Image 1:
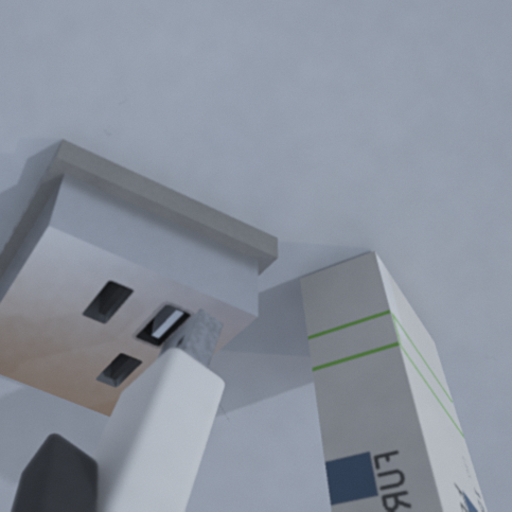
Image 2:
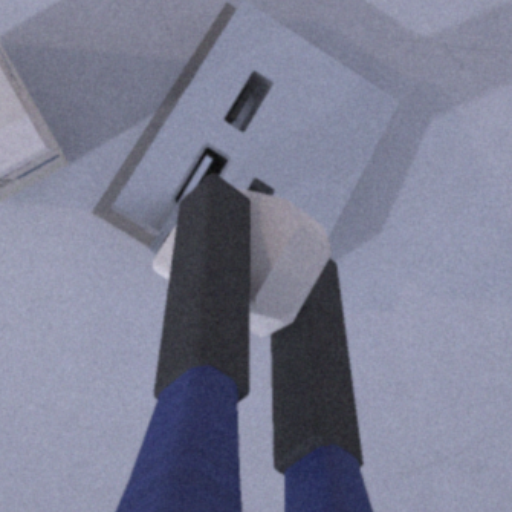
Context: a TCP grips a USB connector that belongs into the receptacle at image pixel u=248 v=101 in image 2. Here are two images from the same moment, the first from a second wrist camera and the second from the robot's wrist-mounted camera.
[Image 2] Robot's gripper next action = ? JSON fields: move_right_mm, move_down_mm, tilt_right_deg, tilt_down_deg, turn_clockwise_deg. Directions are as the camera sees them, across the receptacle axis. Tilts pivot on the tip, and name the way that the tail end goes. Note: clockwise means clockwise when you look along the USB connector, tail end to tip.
{"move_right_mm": 15.7, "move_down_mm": -25.7, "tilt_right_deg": -12, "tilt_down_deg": -9, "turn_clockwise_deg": -2}
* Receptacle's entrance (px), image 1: (118, 370)
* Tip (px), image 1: (192, 333)
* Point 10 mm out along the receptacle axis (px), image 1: (111, 415)
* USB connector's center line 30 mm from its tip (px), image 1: (131, 488)
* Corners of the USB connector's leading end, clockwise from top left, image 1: (163, 343), (201, 307), (224, 323), (184, 358)
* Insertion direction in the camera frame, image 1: [0.16, -0.68, 0.71]
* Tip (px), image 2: (175, 227)
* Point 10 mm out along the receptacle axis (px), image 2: (260, 91)
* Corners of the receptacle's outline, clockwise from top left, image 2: (253, 69), (274, 82), (243, 133), (222, 120)
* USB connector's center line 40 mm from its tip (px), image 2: (272, 266)
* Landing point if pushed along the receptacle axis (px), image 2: (169, 228)
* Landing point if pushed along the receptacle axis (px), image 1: (195, 296)

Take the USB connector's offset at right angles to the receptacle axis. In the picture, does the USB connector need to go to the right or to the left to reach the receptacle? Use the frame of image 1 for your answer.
It needs to go to the left.

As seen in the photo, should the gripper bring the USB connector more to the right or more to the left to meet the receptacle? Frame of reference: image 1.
It should bring it more to the left.
